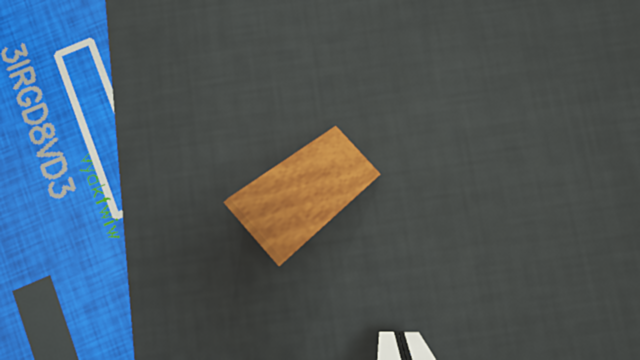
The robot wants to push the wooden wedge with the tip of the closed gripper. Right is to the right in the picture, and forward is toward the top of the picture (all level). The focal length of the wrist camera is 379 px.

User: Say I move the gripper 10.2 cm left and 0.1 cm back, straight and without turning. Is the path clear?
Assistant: Yes

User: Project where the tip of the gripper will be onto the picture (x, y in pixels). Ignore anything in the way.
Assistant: (90, 352)

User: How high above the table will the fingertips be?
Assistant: 1.0 cm

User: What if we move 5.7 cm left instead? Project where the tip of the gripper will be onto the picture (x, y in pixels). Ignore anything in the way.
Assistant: (225, 349)

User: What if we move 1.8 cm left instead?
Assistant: (342, 349)
